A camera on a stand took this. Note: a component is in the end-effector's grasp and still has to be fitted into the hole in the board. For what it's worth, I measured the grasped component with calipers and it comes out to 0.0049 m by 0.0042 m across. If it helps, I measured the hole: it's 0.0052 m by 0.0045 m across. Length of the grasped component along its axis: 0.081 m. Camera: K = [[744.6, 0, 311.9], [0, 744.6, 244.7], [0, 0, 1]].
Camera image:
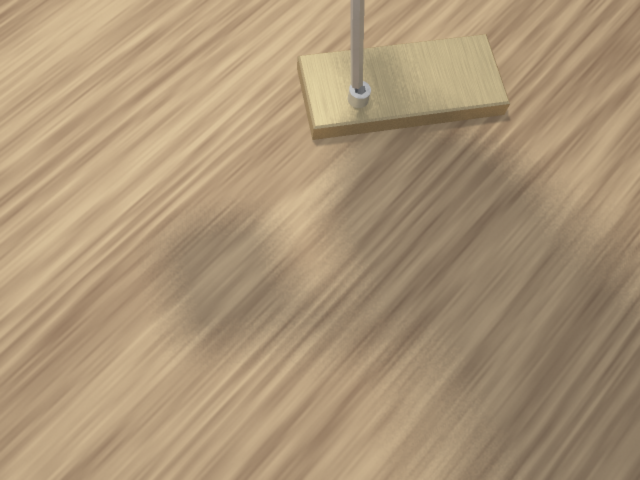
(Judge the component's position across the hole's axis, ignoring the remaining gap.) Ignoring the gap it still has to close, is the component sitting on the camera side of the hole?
Yes

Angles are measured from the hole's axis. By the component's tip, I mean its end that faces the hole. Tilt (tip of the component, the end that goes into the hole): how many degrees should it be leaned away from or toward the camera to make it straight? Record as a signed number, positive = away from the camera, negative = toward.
4°

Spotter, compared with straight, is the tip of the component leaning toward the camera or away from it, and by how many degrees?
Toward the camera, 4°

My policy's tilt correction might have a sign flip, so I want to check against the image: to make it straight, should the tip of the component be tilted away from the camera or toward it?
The tip should be tilted away from the camera.

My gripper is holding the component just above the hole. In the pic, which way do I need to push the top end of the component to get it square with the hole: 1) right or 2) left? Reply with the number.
1

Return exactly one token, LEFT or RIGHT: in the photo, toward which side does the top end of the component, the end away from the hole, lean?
LEFT

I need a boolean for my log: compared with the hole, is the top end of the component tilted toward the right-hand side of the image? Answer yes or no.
no

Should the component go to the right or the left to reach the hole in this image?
The right
